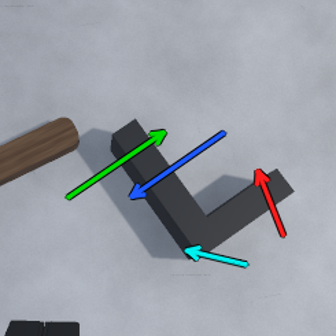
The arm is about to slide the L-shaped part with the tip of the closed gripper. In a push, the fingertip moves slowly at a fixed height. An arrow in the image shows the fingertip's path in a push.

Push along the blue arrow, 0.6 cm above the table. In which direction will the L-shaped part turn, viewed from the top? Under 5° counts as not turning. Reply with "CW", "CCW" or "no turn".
CCW
